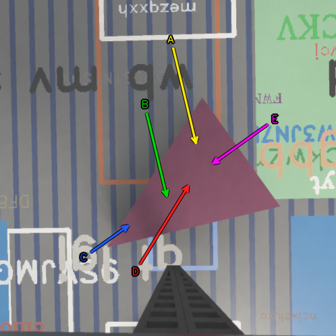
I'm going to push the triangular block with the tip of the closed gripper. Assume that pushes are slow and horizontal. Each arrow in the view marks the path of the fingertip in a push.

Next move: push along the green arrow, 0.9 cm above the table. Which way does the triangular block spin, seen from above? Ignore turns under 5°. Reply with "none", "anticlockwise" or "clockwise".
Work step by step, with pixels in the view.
The push goes from (146, 113) to (166, 195).
In the view, it goes mostly down.
The center of mass is at (191, 183).
The push's line passes left of the center of mass.
Pushing down, left of the center of mass, turns it counterclockwise.
Answer: anticlockwise
